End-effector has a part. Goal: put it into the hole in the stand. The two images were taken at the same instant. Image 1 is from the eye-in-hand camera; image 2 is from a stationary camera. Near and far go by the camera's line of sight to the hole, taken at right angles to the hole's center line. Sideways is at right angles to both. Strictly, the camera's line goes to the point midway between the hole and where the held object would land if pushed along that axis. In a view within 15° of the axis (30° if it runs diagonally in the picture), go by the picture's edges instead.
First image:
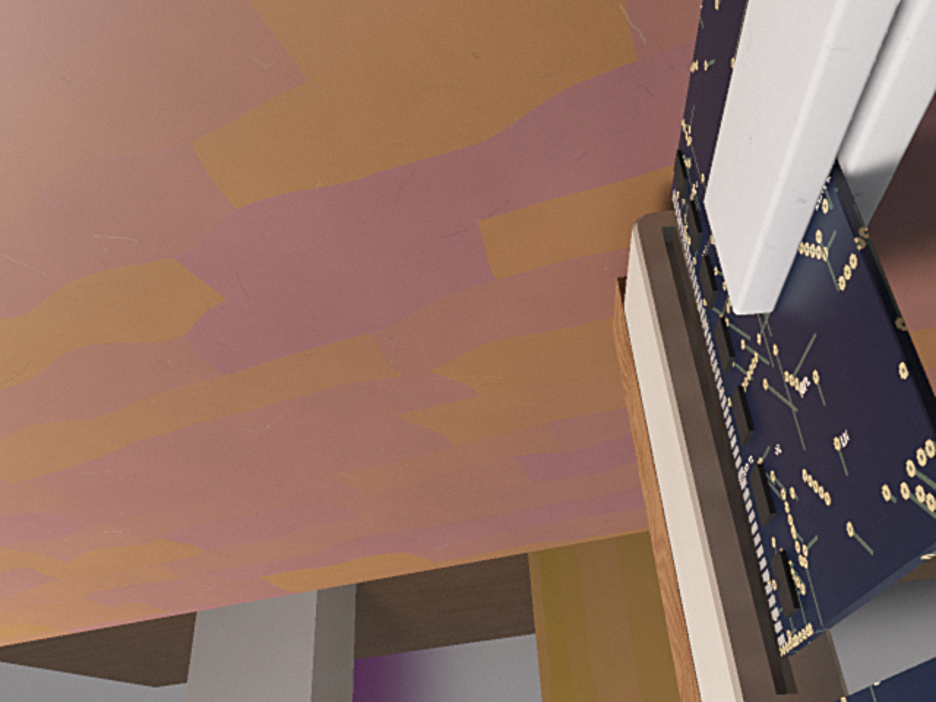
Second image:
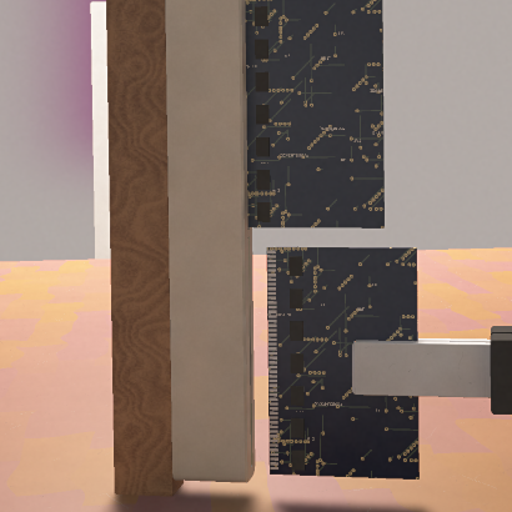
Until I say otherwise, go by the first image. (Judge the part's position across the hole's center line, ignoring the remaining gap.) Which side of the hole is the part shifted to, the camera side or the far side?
The far side, 3.3 mm.

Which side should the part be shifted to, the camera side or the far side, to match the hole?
The camera side, 3.3 mm.

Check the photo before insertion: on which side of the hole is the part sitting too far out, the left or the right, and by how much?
The left, 1.6 mm
